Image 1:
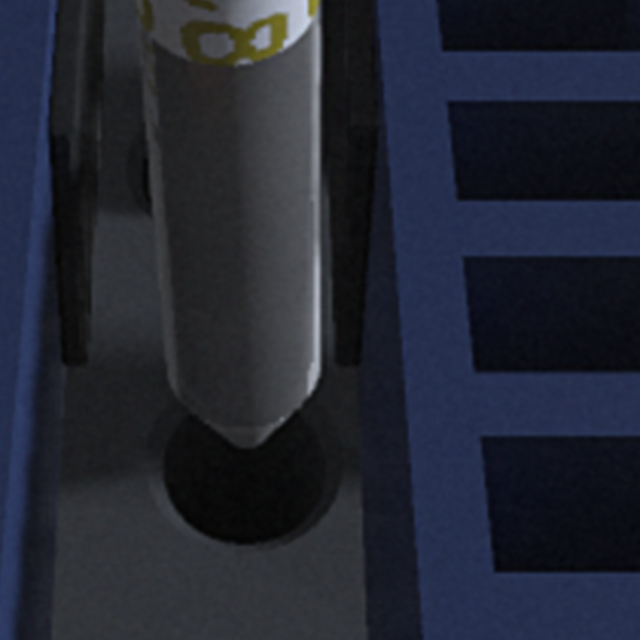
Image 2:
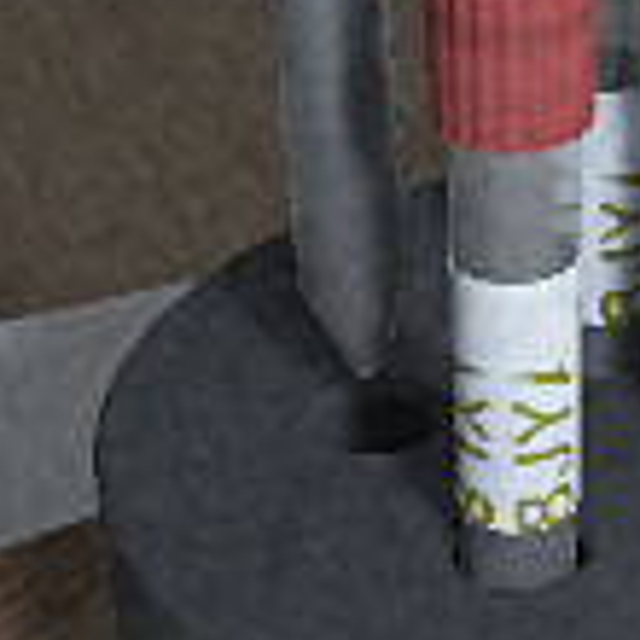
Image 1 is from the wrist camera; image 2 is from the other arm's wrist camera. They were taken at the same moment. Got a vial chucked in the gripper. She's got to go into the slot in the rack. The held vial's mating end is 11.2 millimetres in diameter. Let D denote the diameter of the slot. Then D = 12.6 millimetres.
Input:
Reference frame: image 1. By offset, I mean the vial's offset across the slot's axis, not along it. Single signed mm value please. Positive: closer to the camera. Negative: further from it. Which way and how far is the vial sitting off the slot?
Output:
1

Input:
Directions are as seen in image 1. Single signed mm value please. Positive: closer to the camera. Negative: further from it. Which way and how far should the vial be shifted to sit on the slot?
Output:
-1

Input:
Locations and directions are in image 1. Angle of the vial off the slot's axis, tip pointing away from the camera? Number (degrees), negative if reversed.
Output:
1.7

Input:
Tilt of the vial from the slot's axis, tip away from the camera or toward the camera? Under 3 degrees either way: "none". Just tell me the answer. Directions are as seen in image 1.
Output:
none

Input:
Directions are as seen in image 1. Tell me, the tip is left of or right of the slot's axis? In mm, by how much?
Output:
0 mm

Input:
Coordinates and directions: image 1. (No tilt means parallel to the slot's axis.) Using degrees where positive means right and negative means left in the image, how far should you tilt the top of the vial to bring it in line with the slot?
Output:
2.0°

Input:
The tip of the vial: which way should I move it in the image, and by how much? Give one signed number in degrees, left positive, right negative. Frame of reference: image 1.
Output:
2.0°
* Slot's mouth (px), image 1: [244, 458]
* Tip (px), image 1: [246, 430]
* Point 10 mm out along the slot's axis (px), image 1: [246, 384]
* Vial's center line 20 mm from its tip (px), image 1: [239, 278]
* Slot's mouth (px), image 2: [378, 414]
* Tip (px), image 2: [367, 371]
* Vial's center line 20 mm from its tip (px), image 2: [347, 188]
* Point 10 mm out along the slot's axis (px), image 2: [373, 329]
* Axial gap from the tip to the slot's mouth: 5 mm
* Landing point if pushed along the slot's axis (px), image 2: [369, 417]
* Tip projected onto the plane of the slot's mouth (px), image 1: [245, 470]

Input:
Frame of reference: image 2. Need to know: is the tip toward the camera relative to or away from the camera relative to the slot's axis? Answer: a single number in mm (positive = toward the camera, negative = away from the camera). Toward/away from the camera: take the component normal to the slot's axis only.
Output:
0

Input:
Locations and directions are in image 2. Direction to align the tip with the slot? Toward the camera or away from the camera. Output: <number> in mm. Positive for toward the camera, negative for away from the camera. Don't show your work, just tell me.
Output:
0
